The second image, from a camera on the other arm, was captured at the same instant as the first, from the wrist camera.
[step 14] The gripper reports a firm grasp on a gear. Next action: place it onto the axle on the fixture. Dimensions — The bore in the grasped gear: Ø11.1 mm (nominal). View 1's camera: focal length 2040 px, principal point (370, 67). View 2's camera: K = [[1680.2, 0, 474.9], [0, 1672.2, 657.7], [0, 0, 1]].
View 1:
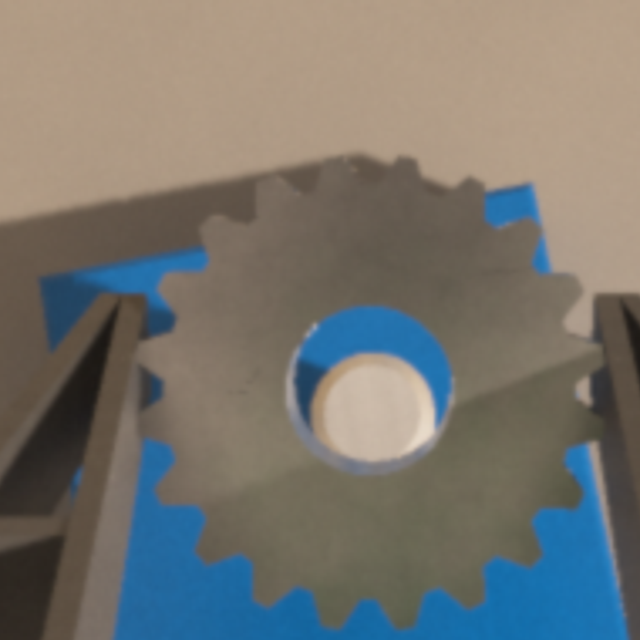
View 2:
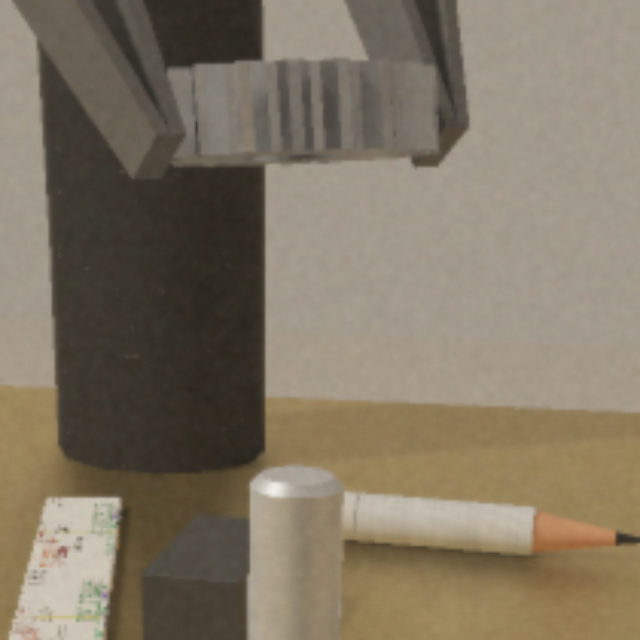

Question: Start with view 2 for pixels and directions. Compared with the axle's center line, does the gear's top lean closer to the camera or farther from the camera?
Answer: Farther

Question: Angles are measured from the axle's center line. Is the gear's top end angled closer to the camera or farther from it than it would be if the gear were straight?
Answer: It's angled farther from the camera.

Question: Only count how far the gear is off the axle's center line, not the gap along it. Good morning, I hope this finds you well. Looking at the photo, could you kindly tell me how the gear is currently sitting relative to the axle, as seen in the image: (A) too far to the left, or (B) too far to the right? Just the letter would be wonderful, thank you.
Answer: A

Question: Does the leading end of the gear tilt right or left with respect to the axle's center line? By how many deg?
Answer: 5° right

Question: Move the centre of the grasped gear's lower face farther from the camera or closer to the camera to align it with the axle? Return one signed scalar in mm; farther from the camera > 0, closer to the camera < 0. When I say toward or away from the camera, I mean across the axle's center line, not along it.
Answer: 0.6

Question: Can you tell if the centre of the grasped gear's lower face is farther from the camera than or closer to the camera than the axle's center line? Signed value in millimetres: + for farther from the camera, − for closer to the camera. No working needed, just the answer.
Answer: -0.6

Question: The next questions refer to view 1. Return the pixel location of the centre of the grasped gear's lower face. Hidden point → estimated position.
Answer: (372, 381)

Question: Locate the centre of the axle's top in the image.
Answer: (372, 413)

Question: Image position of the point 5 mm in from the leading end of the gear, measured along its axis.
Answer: (370, 386)

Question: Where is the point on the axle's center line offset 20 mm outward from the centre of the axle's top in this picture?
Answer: (364, 397)

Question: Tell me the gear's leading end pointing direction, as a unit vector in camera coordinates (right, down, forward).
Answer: [0.02, 0.08, 1.00]

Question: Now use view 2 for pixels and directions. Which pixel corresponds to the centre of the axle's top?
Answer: (297, 475)

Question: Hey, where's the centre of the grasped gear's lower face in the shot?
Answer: (293, 157)

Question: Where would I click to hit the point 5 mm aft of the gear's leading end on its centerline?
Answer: (290, 109)

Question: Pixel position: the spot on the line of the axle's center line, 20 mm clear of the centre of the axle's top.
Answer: (300, 300)

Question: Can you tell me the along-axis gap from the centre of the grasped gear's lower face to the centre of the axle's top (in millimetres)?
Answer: 35.3

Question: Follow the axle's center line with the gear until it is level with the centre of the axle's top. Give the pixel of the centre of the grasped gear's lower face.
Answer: (288, 476)

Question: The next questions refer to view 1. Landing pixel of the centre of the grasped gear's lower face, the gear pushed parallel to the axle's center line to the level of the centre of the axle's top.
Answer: (385, 413)
